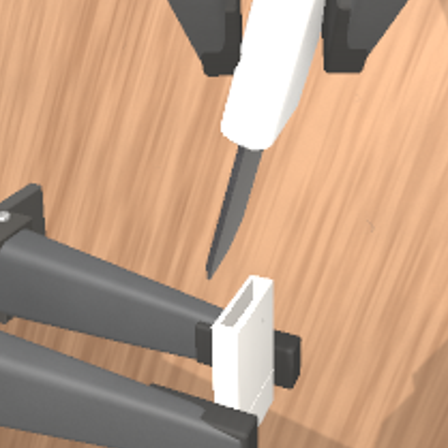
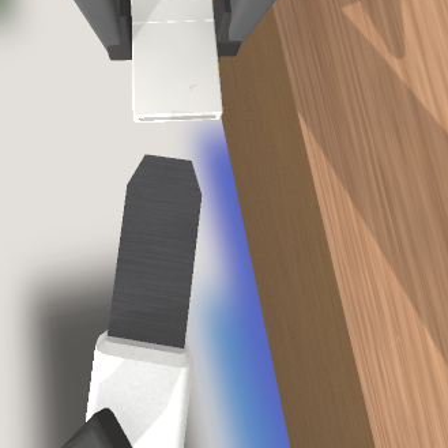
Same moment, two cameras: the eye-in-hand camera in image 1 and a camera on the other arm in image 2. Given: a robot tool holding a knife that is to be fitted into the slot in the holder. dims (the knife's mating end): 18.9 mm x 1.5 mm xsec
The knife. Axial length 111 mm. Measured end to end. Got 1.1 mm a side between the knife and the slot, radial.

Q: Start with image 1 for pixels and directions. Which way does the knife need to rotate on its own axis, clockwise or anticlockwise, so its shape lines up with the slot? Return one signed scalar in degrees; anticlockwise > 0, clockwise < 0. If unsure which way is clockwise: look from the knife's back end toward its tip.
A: -2
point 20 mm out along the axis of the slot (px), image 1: (242, 230)
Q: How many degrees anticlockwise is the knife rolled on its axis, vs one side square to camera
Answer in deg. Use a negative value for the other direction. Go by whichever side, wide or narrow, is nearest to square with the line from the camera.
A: -12
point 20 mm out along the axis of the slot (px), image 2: (181, 194)
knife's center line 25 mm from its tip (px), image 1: (240, 188)
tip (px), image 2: (168, 157)
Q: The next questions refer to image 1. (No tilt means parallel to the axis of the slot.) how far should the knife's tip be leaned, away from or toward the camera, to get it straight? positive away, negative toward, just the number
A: -17°
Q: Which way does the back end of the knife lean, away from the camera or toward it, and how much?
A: Toward the camera, 17 degrees.
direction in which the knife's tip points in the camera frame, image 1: [-0.22, 0.81, 0.54]
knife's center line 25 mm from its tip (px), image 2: (155, 259)
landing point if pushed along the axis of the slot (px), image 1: (220, 304)
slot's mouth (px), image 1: (243, 301)
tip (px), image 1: (218, 263)
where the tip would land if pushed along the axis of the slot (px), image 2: (166, 113)
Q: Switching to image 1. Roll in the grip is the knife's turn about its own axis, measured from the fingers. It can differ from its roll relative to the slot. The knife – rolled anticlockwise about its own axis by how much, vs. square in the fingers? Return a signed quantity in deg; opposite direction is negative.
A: -22
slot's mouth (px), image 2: (177, 118)
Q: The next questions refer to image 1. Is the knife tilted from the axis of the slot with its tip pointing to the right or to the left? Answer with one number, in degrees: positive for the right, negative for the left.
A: -13
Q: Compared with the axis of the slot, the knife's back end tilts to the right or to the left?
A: right
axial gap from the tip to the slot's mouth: 12 mm
